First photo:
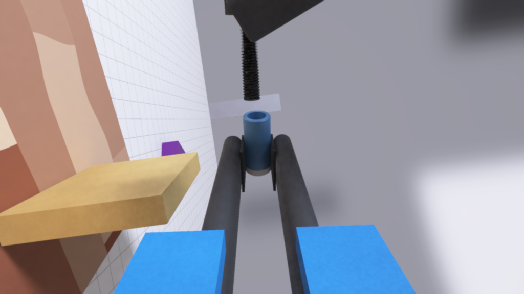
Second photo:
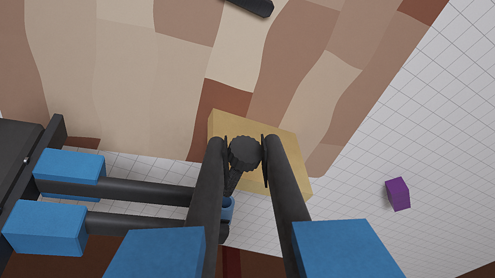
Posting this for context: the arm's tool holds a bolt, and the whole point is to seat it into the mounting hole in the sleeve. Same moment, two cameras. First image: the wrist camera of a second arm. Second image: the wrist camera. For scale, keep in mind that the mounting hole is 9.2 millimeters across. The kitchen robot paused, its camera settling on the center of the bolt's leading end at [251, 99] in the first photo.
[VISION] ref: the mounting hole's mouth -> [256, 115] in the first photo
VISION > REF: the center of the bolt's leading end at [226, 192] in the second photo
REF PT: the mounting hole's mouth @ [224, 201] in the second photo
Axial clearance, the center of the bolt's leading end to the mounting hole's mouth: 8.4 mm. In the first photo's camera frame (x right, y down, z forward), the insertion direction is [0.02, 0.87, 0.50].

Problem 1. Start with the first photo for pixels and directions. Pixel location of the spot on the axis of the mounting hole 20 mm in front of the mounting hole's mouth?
[255, 74]

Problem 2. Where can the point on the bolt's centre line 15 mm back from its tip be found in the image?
[250, 66]

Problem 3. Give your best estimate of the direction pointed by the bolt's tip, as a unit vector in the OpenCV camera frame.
[0.04, 0.94, 0.34]

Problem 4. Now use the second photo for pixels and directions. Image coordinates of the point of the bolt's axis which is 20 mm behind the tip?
[234, 174]

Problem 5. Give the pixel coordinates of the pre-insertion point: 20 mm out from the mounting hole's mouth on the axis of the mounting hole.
[227, 185]

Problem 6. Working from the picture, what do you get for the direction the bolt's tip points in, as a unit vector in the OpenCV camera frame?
[-0.30, 0.64, 0.71]

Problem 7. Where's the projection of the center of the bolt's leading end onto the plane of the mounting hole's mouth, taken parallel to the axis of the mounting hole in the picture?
[225, 198]

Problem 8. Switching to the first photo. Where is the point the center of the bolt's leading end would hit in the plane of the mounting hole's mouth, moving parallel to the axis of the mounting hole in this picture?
[252, 115]

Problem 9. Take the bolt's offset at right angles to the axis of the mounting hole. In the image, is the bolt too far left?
Yes

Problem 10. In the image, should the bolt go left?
No

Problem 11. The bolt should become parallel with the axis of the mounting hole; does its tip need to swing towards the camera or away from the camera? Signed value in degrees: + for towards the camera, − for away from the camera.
-10

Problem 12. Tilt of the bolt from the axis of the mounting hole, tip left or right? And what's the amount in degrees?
1° right
